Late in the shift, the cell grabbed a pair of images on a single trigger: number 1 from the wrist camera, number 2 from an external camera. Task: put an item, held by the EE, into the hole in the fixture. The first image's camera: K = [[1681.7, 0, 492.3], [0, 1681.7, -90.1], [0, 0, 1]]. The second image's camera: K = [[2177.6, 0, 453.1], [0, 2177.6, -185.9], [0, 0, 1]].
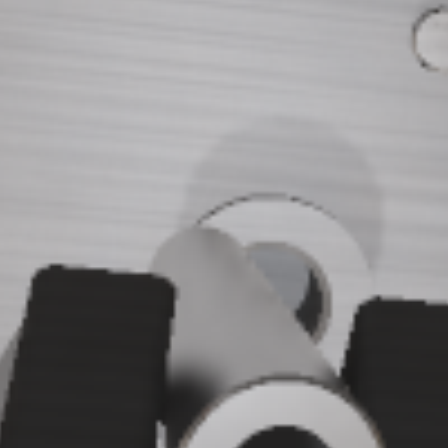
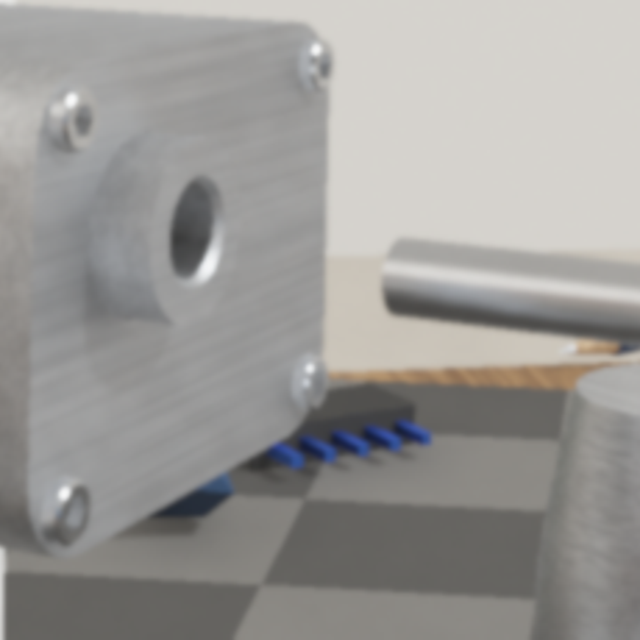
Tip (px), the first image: (200, 277)
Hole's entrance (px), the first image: (268, 305)
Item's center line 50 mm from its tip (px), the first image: (242, 386)
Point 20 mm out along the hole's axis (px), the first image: (275, 334)
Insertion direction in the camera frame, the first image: [-0.16, 0.12, 0.98]
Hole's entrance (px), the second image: (197, 231)
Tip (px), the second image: (399, 276)
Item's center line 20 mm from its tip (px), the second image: (581, 297)
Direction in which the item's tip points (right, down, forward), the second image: [-0.90, -0.01, 0.43]
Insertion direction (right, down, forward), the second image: [-0.92, -0.02, 0.38]
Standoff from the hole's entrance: 20.0 mm
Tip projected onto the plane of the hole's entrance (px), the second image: (225, 257)
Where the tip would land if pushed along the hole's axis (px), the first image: (202, 256)
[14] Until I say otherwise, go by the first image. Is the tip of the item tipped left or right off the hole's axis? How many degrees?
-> Left, 3.0°
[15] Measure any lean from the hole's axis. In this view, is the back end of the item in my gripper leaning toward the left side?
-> No
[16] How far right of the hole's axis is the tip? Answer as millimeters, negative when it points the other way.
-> -5.9
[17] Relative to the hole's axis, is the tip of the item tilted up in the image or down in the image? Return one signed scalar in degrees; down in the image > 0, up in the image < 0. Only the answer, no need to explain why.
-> -0.7
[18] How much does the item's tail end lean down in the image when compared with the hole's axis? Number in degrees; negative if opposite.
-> 0.7
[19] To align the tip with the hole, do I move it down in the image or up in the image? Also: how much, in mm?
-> Down, 4.4 mm
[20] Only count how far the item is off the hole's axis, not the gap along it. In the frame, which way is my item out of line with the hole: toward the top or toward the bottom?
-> top
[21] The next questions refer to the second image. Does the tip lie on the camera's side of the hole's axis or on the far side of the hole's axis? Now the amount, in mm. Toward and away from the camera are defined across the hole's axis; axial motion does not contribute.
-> Far side, 6.9 mm
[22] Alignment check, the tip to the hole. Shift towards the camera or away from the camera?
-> Towards
